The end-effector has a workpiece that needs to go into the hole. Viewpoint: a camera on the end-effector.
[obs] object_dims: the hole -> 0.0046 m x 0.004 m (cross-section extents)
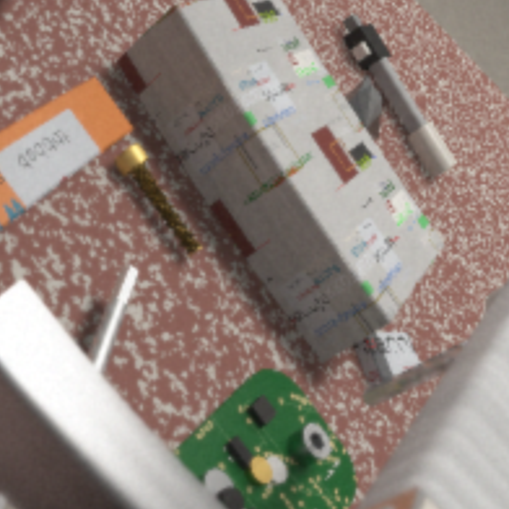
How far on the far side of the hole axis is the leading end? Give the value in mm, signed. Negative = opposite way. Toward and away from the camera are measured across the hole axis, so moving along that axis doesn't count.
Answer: 3
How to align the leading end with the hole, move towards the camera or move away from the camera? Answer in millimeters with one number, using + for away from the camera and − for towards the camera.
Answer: -3
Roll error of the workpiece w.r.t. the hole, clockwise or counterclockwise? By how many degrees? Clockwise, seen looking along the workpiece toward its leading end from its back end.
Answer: Unclear from this view: probably between 0° and 56° counterclockwise. I'd look again from closer, or from another side.
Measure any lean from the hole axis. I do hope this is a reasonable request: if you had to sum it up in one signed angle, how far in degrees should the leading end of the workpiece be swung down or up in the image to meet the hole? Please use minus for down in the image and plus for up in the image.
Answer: -2°
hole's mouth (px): [317, 440]
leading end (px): [367, 399]
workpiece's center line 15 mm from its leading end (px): [414, 376]
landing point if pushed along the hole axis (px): [317, 426]
